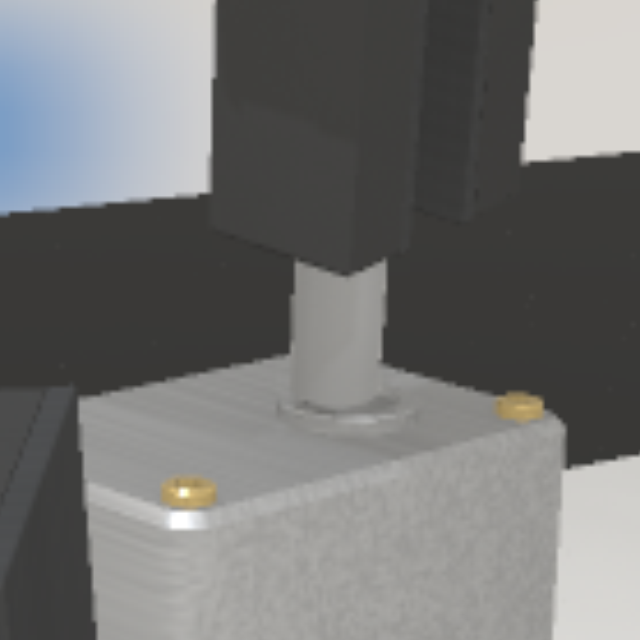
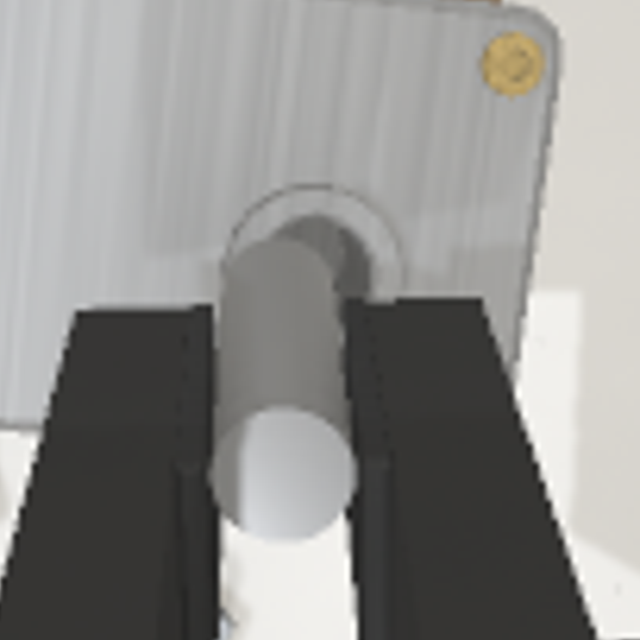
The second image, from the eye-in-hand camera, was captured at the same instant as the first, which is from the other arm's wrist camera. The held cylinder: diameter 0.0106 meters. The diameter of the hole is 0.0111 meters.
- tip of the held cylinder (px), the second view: [277, 292]
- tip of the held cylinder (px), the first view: [333, 386]
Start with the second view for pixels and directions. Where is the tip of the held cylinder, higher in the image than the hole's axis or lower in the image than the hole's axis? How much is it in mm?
lower, 0.8 mm
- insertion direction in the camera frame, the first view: [-0.03, 0.95, 0.32]
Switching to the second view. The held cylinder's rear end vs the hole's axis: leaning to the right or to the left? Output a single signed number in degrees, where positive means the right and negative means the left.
-7.4
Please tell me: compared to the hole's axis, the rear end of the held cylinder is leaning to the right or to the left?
left
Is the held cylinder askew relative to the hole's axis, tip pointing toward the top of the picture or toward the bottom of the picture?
up
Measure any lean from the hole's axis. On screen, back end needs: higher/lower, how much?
Higher, 7.7°
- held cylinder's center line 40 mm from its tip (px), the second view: [282, 452]
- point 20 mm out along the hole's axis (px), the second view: [352, 316]
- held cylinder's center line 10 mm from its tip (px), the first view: [338, 309]
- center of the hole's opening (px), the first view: [348, 398]
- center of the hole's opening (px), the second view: [315, 278]
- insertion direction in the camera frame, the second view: [-0.13, -0.24, 0.96]
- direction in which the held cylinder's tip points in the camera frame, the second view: [0.00, -0.37, 0.93]
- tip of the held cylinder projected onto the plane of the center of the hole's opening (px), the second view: [274, 288]
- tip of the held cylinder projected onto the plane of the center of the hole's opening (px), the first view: [333, 405]
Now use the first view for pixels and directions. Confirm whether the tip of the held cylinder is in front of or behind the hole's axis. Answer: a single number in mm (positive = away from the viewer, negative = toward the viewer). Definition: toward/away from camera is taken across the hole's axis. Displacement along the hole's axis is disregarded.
-3.7
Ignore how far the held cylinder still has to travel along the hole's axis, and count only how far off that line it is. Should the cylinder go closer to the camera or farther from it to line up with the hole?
Farther
